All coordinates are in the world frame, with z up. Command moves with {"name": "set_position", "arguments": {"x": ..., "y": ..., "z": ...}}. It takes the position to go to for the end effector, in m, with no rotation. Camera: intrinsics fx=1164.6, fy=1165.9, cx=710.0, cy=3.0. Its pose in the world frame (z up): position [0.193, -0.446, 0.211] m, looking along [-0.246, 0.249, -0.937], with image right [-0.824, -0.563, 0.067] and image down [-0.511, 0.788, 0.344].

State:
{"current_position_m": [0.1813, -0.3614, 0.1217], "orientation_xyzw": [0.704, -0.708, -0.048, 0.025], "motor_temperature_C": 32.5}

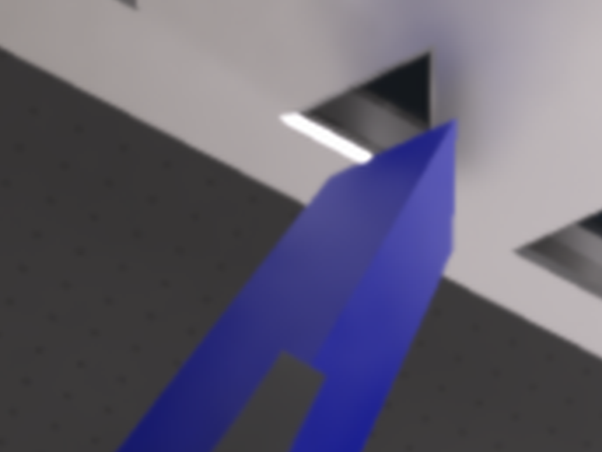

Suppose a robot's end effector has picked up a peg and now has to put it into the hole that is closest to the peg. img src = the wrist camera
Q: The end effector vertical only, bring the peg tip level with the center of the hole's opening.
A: {"name": "set_position", "arguments": {"x": 0.1813, "y": -0.3614, "z": 0.1114}}
